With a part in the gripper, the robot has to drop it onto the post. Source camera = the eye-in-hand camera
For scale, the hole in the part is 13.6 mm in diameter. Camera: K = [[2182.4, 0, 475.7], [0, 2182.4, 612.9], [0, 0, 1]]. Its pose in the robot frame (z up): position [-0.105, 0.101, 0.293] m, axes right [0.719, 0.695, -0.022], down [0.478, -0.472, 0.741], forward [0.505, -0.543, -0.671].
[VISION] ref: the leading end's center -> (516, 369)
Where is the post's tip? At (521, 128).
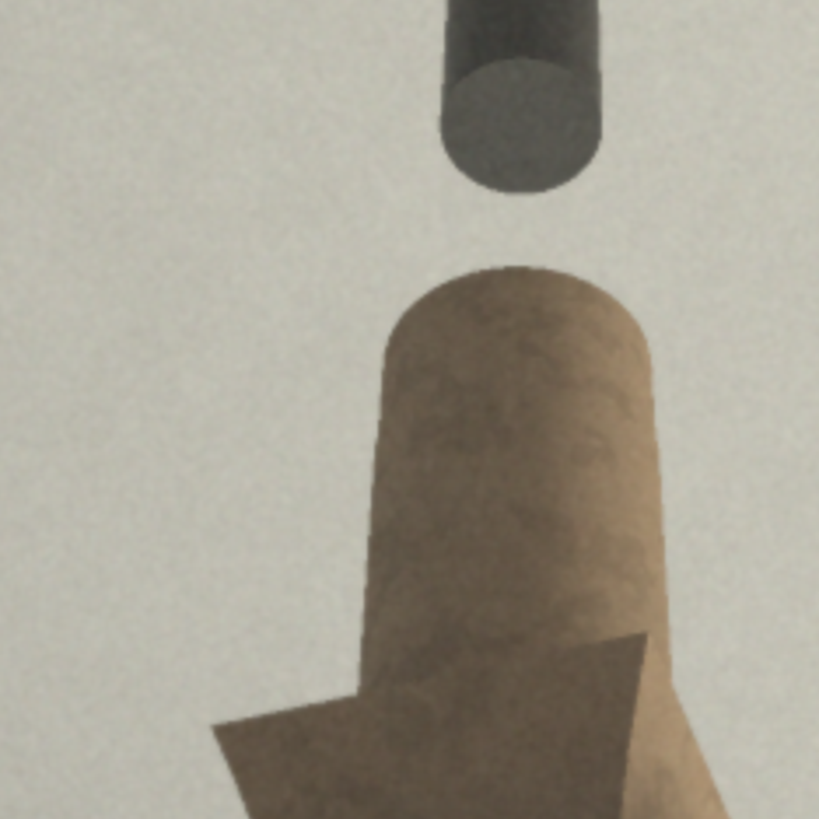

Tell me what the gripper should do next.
It's lined up and straight, so slide it straight on.

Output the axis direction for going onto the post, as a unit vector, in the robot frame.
[0.00, 0.00, -1.00]

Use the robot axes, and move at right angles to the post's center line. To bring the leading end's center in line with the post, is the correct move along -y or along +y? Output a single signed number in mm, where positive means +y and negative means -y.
0.1

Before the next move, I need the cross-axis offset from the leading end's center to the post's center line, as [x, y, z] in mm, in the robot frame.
[0.0, 0.1, 0.0]

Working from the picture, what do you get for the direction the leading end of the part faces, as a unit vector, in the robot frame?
[0.00, -0.01, -1.00]
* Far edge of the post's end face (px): (520, 194)
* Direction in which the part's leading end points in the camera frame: [0.02, -0.74, 0.67]
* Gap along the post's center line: 28.8 mm
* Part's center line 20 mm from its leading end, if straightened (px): (514, 576)
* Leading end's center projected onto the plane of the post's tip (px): (520, 128)
